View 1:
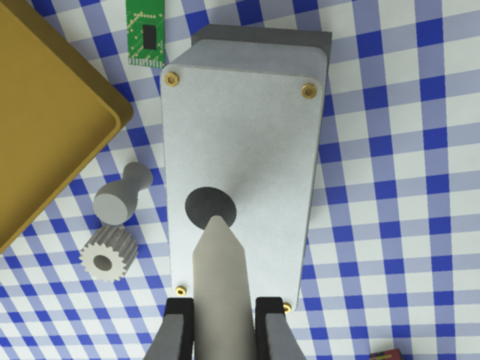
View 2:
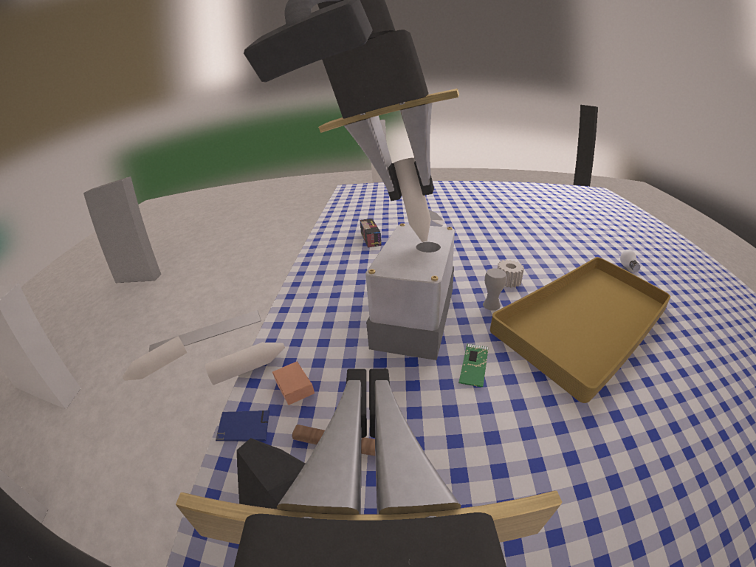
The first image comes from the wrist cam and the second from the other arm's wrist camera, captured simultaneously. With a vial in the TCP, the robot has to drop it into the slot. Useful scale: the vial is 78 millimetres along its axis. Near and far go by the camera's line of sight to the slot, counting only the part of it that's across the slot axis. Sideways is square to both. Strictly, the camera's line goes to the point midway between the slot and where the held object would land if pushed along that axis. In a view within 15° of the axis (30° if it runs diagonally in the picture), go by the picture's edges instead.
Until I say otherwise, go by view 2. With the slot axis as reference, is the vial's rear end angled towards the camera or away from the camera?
Away
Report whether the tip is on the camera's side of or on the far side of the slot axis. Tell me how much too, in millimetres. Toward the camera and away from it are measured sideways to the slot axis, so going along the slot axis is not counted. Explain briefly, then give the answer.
View 2: tip at (424, 241), slot at (428, 246)
View 1: tip at (216, 219), slot at (210, 210)
Let g be the gap along the axis, d the offset away from view 2's camera, and s the offset to the right in view 2
s ≈ -3.5 mm
In view 2 it looks 5.2 mm out along the axis: 0.91 g + 0.43 d = 5.2
In view 1 it looks 4.0 mm across the axis (right is positive): 0.51 d - 0.86 s = 4.0
Solving: g = 4.8 mm, d = 1.9 mm
So: Far side, 1.9 mm
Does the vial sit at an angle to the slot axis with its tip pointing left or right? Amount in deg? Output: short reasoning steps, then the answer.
Tip at (424, 241)
50 mm back along its center line: (411, 189)
If it were straight, that would be at (424, 189)
The difference has a component of 13.0 px left
At about 1.12 px/mm, that's 13.0 / 1.12 = 11.6 mm
Its rear end leans asin(11.6 / 50) = 13° that way, so its tip points right
So: Right, 13°
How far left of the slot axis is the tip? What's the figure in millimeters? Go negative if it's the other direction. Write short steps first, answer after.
Tip at (424, 241), slot at (428, 246)
Gap along the axis ≈ 4.9 mm
Pushed straight in, it lands at (424, 246)
Its miss has a component of 3.8 px left
Scale that way ≈ 1.07 px/mm
Offset = 3.8 / 1.07 = 3.6 mm
So: 3.6
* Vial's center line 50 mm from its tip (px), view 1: (223, 328)
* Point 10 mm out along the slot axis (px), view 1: (204, 222)
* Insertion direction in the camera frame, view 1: [0.19, -0.47, 0.86]
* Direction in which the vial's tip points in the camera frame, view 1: [-0.09, -0.68, 0.73]
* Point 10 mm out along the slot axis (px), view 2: (428, 237)
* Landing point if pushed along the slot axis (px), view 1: (218, 213)
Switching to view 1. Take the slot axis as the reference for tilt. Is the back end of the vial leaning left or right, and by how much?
Right, 20°
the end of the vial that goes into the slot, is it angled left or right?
left
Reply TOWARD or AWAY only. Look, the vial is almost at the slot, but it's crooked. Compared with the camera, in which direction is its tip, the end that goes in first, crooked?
TOWARD
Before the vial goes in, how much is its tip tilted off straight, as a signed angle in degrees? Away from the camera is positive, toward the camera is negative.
-8°
